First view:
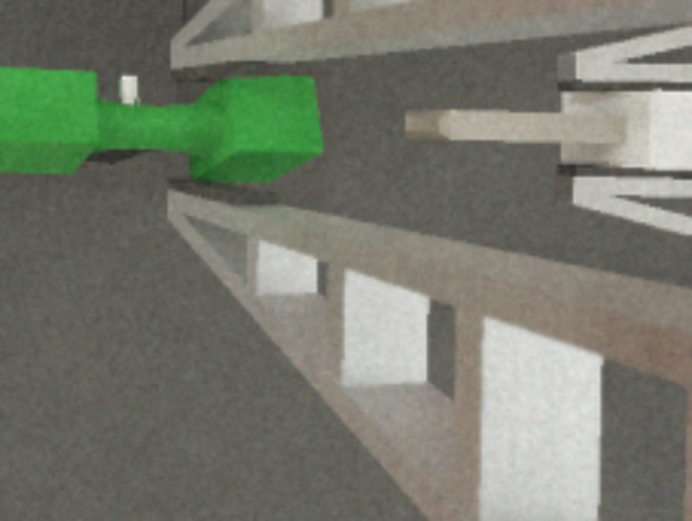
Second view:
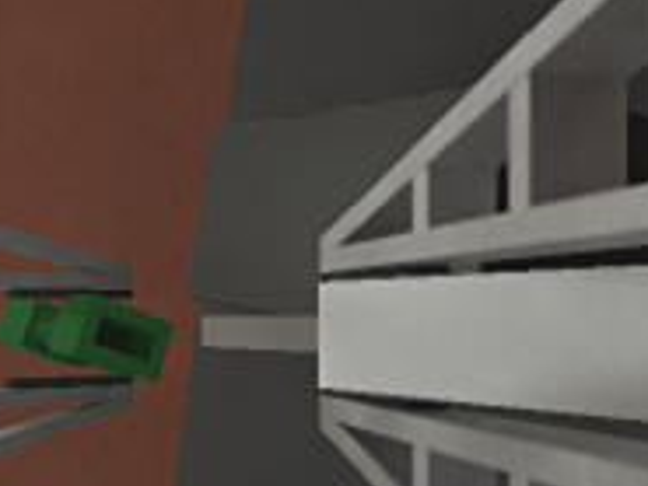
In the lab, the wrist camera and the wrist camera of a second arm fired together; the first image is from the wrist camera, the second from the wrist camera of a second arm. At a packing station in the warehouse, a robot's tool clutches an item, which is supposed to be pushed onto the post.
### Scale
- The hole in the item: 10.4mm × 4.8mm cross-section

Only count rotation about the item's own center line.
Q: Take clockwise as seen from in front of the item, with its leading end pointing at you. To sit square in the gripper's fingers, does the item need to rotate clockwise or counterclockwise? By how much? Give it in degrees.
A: counterclockwise, 19°
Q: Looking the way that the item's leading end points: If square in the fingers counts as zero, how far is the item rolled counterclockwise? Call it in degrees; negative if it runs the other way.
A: +19
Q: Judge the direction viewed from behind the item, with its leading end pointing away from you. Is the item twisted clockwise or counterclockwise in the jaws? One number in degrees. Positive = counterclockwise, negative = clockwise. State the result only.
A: +19
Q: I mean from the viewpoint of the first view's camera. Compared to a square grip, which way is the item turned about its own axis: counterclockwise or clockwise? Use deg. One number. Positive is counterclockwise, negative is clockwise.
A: +19
